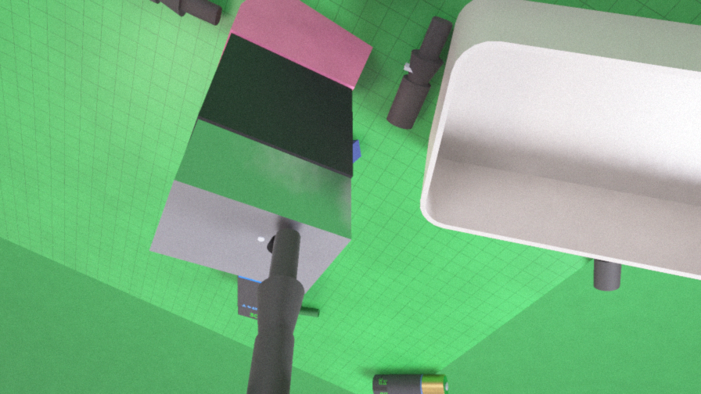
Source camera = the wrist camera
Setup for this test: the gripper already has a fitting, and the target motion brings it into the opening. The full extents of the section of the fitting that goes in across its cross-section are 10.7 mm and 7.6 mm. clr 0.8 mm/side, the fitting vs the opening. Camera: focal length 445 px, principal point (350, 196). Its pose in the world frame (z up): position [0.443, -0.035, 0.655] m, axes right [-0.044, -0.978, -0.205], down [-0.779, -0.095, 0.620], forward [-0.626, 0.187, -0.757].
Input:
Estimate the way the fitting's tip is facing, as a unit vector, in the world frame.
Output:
[0.12, 0.20, -0.97]
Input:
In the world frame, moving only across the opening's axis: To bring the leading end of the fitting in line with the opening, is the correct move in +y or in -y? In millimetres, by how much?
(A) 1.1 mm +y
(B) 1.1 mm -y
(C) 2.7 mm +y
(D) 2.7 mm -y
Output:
C
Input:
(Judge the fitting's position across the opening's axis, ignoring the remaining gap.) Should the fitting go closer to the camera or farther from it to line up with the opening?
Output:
Farther
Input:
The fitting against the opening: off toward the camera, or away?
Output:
toward the camera
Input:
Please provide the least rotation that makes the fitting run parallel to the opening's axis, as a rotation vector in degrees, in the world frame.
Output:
[0, 0, 0]
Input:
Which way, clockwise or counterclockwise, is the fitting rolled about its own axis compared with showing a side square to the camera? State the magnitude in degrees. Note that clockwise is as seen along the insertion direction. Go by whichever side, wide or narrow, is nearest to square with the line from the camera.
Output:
6° clockwise
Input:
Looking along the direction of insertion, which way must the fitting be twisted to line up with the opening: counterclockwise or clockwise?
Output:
clockwise
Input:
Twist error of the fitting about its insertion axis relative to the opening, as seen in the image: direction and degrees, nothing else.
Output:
counterclockwise 12°
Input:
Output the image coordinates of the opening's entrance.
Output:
(282, 245)
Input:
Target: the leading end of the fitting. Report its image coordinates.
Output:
(287, 238)
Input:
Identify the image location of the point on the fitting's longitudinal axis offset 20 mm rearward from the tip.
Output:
(280, 295)
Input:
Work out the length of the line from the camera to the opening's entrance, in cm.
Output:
14.6 cm
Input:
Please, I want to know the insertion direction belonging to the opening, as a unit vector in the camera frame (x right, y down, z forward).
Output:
[0.00, -0.72, 0.70]
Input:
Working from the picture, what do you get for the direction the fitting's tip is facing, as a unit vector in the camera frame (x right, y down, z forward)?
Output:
[0.00, -0.72, 0.70]
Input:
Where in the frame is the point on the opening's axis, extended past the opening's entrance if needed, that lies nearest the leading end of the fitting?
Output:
(282, 251)
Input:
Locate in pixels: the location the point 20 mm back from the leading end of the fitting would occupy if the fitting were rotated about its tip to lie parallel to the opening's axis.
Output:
(280, 295)
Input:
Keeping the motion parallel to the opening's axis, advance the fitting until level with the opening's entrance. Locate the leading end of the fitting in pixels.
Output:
(288, 232)
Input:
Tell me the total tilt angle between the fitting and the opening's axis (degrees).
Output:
0
